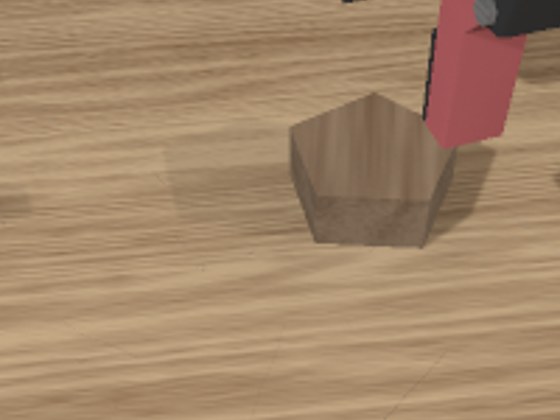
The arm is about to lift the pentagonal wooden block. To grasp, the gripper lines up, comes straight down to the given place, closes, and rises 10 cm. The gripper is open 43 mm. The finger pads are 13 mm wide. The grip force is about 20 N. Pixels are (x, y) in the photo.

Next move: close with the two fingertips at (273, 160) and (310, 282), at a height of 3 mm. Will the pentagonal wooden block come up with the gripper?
No
